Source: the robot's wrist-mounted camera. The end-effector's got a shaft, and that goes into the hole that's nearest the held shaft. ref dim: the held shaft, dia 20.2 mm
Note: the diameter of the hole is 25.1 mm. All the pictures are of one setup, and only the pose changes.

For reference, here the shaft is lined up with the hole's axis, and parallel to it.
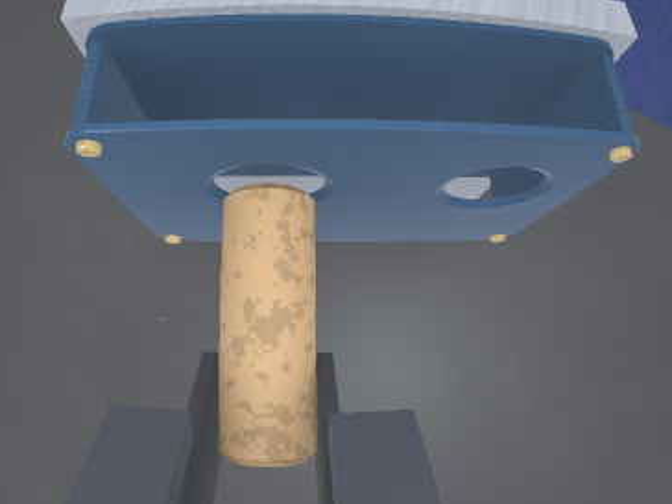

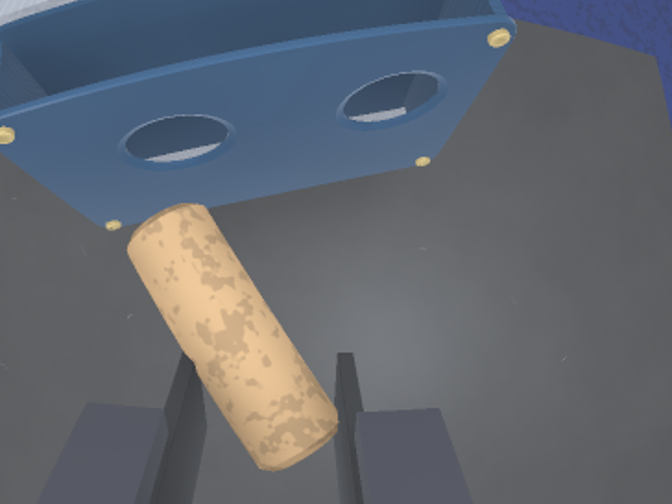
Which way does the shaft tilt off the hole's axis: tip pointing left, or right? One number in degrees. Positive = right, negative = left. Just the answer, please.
-21
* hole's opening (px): [177, 145]

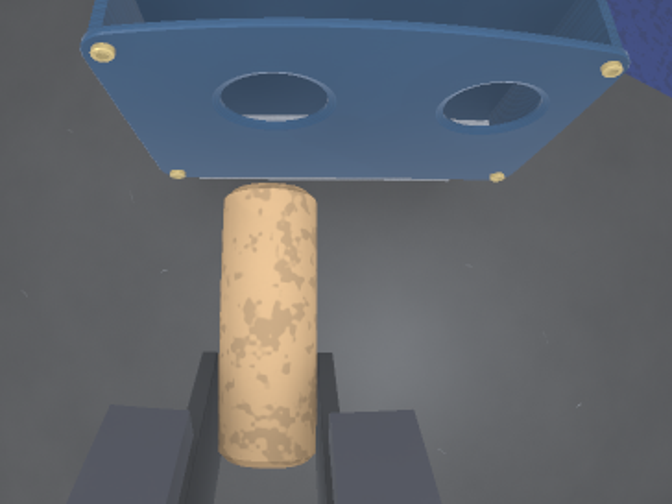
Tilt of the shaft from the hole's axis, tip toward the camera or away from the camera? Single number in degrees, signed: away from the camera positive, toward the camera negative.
0
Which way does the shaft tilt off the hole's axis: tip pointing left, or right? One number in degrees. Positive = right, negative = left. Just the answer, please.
0
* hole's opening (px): [274, 104]

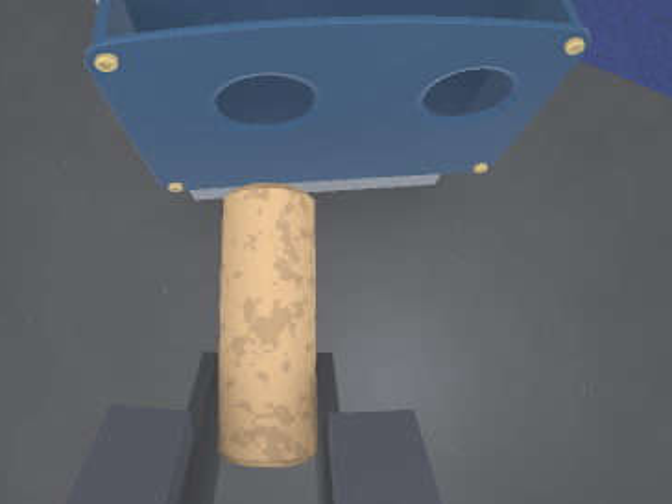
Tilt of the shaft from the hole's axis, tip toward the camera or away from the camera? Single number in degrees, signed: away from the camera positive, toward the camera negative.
-2
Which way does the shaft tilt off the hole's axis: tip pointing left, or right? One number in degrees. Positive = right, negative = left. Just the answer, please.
4
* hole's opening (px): [265, 106]

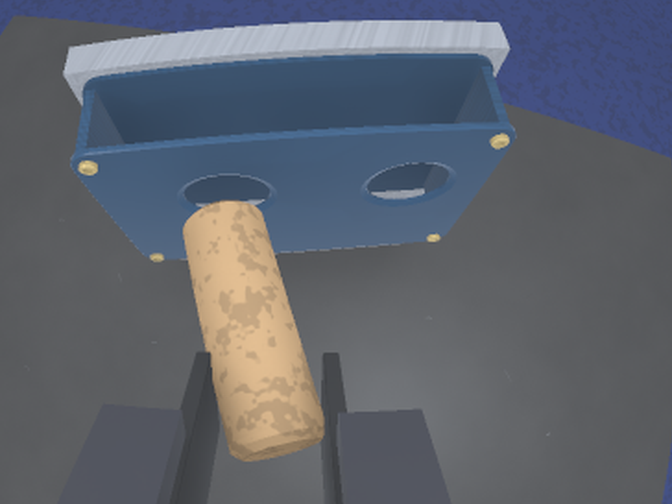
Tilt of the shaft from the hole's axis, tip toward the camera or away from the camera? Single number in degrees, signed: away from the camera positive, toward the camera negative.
13
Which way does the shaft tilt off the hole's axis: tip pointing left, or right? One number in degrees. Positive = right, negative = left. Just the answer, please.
-10
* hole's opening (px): [227, 198]

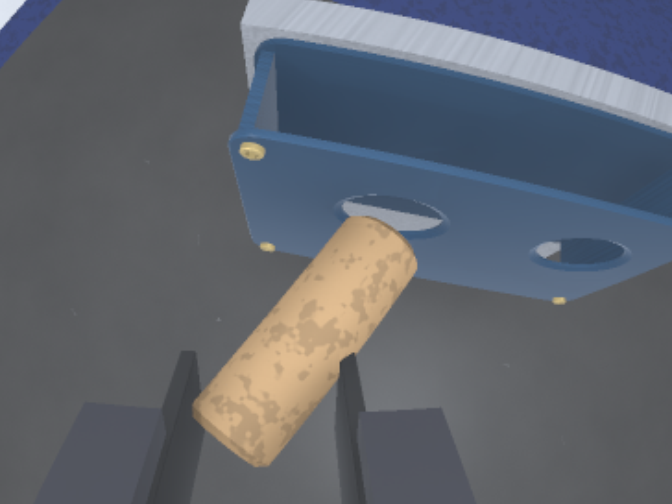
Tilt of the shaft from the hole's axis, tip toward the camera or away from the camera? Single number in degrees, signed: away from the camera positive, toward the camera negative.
11
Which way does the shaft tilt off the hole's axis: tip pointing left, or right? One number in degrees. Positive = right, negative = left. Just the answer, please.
25
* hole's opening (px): [391, 219]

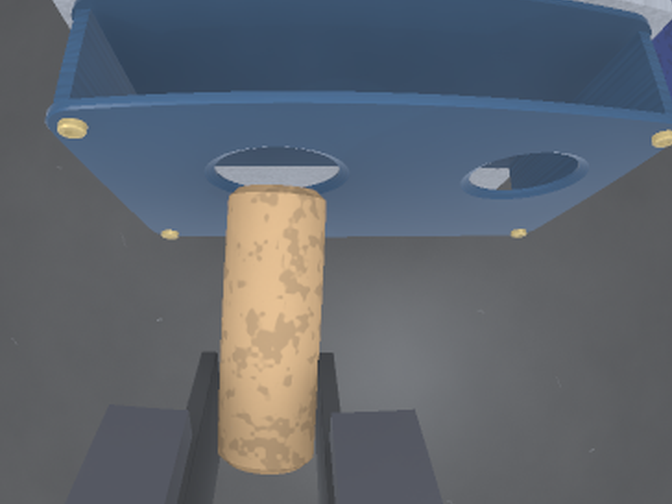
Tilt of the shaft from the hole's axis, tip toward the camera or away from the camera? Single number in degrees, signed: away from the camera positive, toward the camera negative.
-10
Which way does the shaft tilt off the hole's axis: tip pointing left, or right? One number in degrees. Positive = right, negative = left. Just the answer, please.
2
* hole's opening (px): [276, 176]

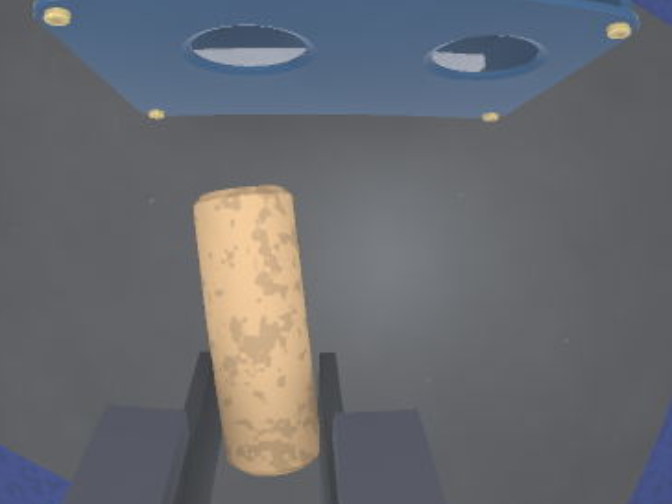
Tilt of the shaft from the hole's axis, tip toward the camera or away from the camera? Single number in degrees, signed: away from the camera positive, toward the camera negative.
1
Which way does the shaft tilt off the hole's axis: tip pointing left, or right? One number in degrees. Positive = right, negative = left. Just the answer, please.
-7
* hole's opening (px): [248, 53]
